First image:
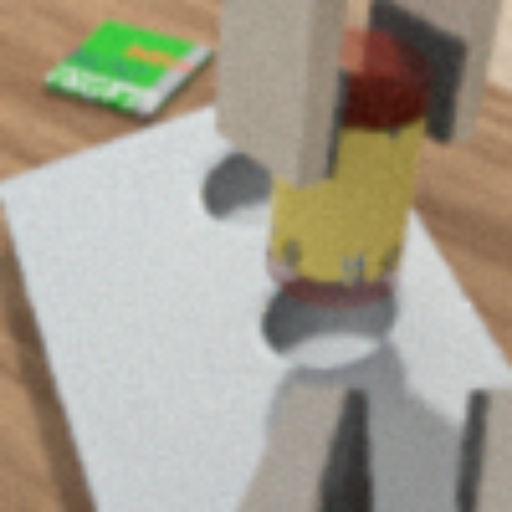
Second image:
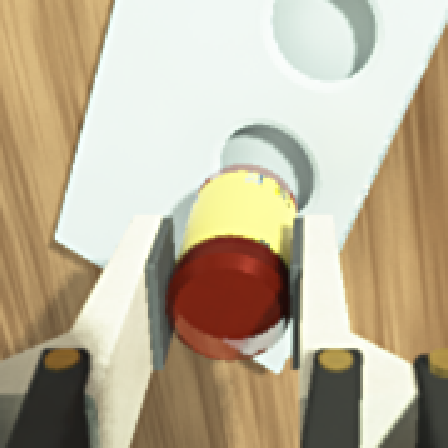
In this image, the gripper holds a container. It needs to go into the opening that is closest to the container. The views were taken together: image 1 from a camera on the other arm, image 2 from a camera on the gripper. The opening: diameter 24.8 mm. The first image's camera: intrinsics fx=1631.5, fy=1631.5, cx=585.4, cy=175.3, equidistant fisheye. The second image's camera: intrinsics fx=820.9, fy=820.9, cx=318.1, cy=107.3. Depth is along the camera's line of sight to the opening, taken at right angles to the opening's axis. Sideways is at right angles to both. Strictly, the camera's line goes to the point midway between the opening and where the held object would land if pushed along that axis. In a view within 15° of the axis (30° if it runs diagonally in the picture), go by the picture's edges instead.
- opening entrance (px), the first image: (328, 312)
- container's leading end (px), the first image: (331, 278)
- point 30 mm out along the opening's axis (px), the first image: (296, 186)
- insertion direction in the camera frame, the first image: [0.06, 0.74, 0.67]
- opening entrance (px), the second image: (264, 174)
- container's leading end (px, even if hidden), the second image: (246, 206)
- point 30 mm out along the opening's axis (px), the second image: (203, 231)
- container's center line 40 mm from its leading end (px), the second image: (228, 307)
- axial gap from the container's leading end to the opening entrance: 10.6 mm
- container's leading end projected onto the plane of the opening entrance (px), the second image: (265, 187)
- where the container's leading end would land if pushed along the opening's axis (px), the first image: (341, 321)
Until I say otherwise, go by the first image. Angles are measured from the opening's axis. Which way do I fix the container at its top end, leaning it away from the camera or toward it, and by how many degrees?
Toward the camera, 11°
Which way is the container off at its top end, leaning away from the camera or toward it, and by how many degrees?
Away from the camera, 11°
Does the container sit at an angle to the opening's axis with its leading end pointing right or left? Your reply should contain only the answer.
left
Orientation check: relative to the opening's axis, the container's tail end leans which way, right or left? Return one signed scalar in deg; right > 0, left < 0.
+18
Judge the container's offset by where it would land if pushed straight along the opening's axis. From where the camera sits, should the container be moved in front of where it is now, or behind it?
behind
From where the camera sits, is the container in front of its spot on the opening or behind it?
in front
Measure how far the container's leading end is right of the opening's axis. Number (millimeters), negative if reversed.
+1.9
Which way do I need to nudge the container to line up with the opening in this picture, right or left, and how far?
Left, 1.9 mm
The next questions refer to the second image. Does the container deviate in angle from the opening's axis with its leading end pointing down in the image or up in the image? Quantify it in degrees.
up, 16°
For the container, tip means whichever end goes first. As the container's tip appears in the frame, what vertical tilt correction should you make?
Tip tilted down
